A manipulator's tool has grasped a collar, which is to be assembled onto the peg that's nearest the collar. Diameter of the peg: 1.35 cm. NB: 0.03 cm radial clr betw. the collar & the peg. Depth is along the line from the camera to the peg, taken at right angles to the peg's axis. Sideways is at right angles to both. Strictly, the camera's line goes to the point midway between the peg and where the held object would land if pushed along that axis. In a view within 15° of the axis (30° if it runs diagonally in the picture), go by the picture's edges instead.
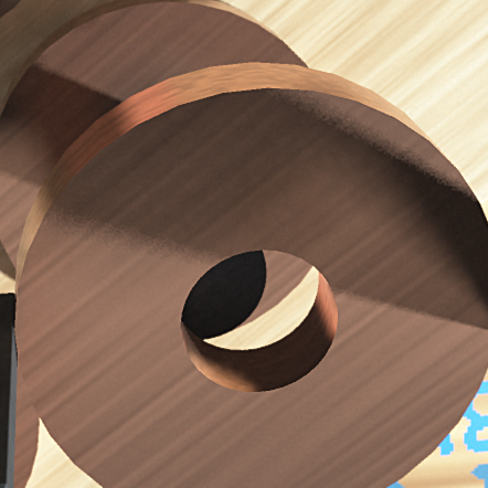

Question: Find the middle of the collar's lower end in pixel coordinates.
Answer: (244, 283)

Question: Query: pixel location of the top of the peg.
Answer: (197, 275)

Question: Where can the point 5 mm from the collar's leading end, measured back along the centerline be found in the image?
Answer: (253, 306)

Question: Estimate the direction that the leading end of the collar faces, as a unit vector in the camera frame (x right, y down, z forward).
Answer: [-0.03, -0.35, 0.94]

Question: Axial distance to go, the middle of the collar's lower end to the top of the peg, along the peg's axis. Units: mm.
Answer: 3.9 mm

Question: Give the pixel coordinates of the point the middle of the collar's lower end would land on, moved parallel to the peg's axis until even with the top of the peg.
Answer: (239, 269)

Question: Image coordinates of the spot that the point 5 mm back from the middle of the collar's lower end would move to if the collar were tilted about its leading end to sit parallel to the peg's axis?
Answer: (252, 302)

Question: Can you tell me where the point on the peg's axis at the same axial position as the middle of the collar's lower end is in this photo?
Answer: (202, 289)

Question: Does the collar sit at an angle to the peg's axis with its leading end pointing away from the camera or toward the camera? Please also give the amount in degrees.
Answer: Toward, 5°

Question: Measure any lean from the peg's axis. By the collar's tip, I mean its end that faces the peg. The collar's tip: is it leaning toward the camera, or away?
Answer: toward
